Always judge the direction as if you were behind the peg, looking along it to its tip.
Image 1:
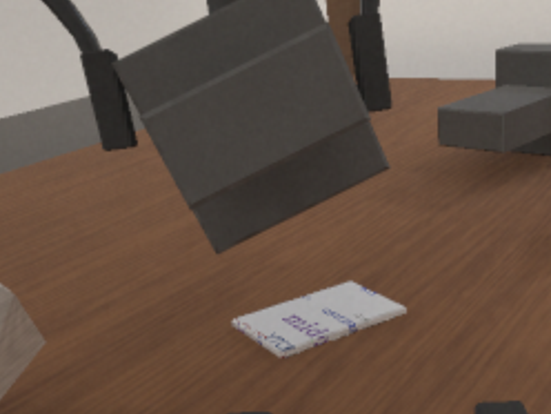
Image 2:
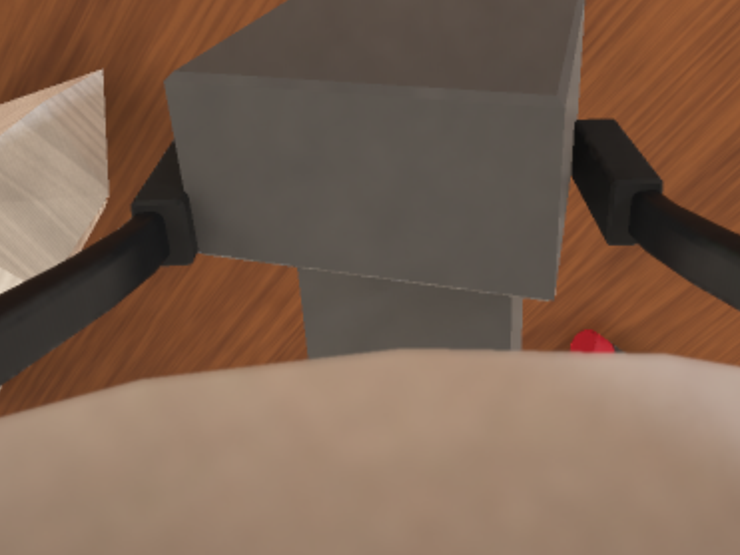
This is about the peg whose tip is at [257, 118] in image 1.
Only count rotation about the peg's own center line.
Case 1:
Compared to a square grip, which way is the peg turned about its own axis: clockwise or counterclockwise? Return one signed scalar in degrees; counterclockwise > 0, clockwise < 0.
-17.0
